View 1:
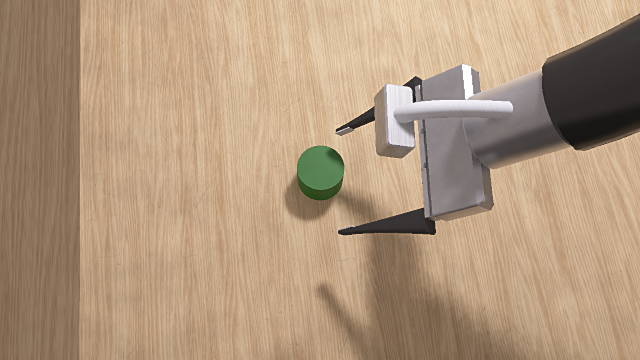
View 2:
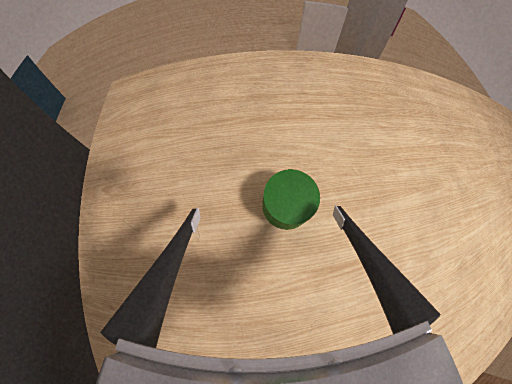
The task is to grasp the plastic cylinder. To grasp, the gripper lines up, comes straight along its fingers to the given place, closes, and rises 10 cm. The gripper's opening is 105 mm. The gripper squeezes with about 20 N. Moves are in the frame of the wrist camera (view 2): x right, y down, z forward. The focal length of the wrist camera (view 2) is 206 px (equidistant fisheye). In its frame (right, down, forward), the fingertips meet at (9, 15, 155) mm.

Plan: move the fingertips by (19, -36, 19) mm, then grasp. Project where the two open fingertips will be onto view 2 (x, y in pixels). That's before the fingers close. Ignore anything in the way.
(227, 168) and (344, 168)

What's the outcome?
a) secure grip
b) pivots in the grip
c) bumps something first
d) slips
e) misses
e
